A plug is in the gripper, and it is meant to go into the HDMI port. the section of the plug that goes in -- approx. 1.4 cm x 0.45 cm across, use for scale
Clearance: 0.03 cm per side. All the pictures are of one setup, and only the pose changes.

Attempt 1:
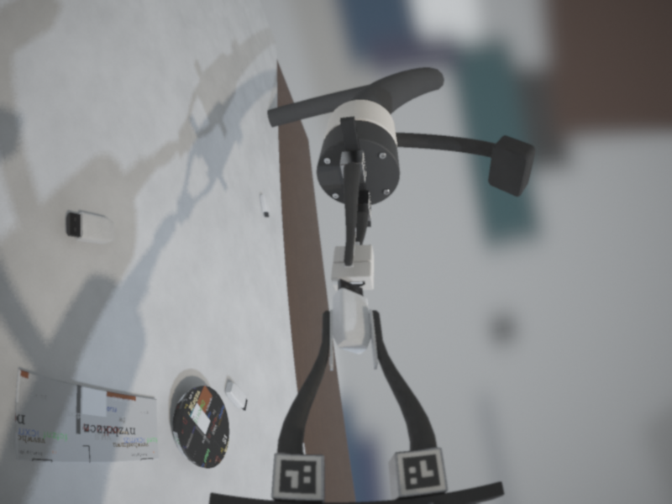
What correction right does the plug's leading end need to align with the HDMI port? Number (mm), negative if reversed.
1.5
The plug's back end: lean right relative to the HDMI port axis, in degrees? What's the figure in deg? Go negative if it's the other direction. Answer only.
6
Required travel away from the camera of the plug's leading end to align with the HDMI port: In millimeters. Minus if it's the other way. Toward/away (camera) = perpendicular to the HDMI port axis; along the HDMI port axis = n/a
5.6
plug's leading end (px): (349, 285)
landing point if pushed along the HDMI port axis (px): (349, 277)

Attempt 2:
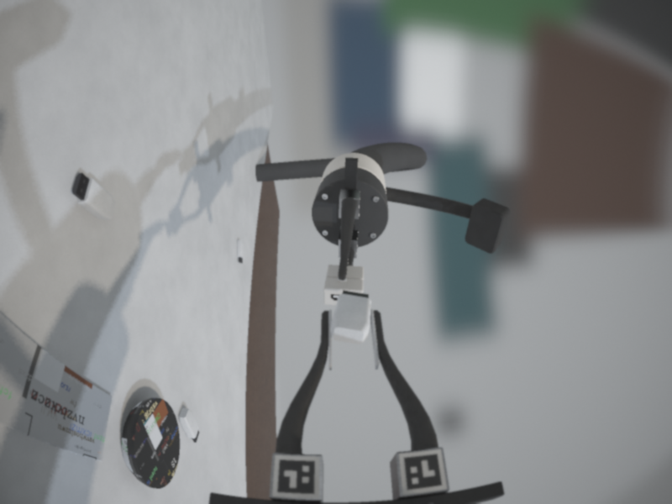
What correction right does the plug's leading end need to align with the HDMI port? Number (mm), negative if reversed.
-6.6
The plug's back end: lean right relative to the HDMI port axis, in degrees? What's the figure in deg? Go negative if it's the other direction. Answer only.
-3
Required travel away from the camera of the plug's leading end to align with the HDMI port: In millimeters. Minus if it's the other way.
8.8
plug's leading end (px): (355, 295)
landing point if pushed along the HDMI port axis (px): (355, 287)

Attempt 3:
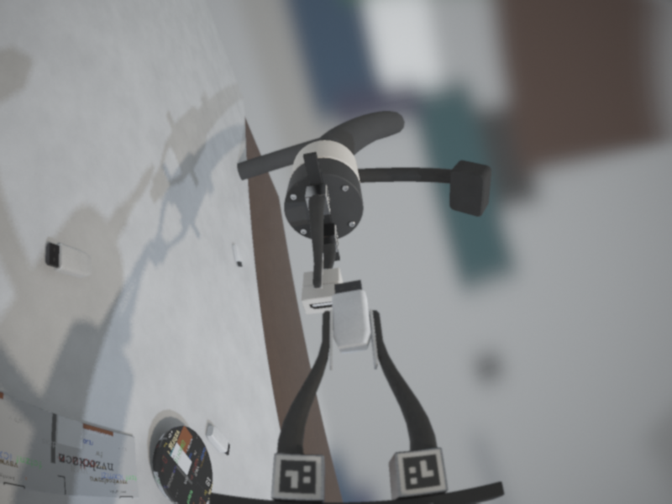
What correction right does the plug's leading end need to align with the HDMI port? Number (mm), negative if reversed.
-14.1
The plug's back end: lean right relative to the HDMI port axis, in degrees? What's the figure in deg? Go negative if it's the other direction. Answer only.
1
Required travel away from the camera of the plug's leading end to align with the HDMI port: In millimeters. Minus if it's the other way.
17.0
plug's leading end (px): (348, 284)
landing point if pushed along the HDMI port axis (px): (348, 283)

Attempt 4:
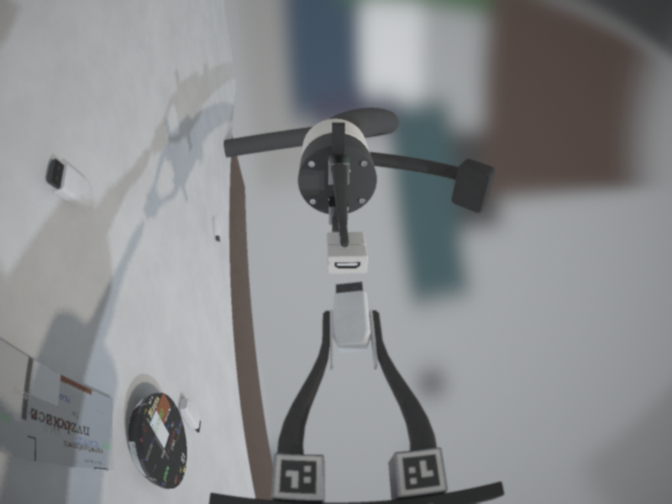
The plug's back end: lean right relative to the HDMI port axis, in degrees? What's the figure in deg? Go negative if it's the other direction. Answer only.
-1
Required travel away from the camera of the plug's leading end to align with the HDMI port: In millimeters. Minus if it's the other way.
-1.6
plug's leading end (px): (349, 285)
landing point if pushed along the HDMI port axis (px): (347, 267)

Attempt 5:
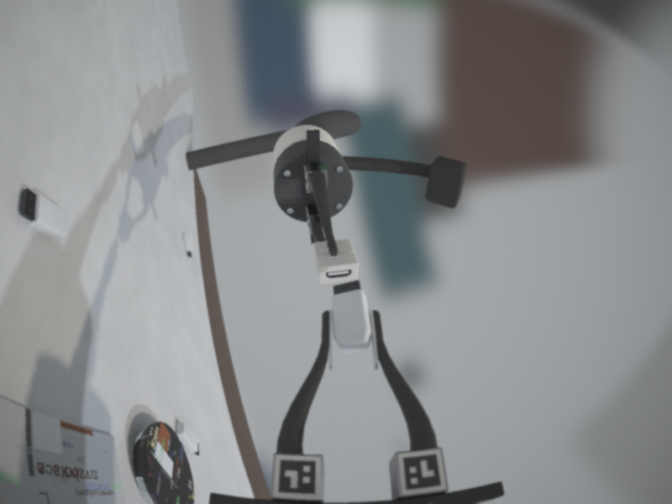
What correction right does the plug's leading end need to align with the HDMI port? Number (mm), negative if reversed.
-2.6
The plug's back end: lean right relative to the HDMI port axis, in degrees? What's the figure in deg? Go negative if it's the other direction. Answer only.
-7
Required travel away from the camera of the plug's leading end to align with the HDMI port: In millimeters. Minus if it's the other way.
1.8
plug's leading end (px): (346, 285)
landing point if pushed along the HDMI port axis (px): (342, 270)

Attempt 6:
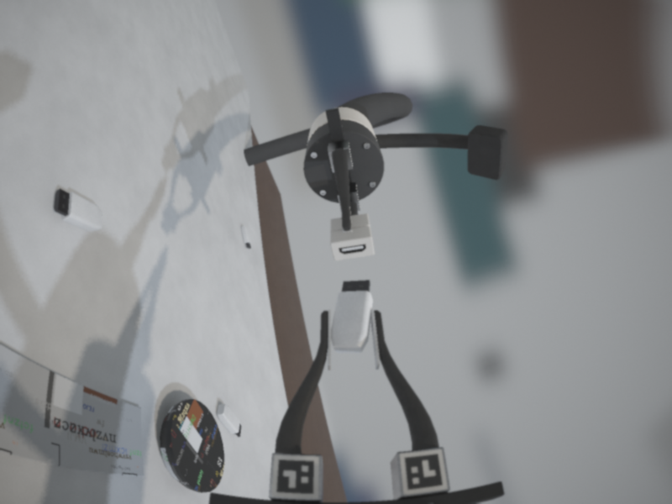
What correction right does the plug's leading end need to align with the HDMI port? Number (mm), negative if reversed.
-0.9
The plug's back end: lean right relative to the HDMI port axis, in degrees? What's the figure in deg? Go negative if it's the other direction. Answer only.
-10
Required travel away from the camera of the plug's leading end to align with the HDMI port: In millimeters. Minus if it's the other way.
-10.6
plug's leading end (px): (357, 282)
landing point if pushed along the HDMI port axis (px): (355, 264)

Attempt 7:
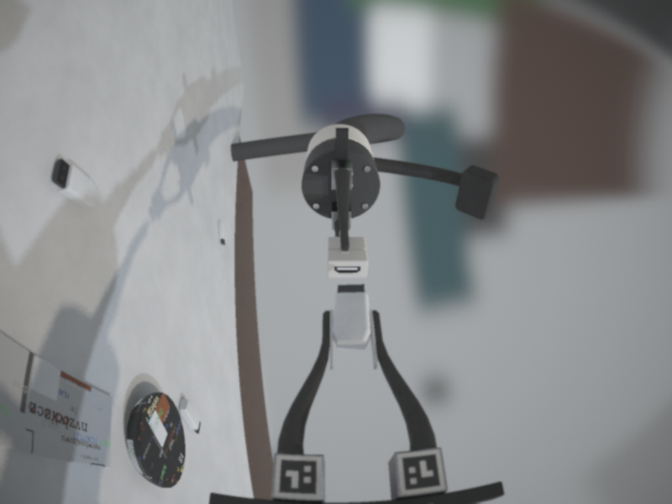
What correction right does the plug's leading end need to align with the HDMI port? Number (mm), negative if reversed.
-1.3
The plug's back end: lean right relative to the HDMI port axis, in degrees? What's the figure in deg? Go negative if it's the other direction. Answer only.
-2
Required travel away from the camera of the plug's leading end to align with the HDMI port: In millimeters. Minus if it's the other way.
-1.1
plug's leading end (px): (351, 287)
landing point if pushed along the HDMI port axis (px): (350, 271)

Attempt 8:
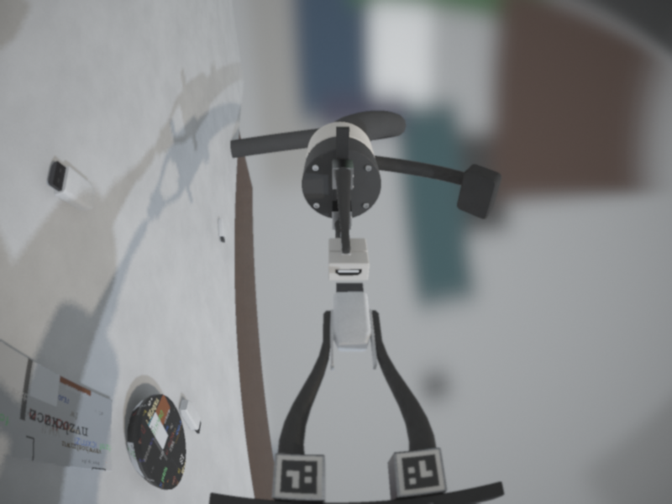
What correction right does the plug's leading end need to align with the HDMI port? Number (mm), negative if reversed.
0.0
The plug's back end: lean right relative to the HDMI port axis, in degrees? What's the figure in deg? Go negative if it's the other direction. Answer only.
0
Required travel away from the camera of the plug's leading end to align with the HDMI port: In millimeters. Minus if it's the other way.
0.0
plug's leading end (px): (349, 285)
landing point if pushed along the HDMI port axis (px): (348, 272)
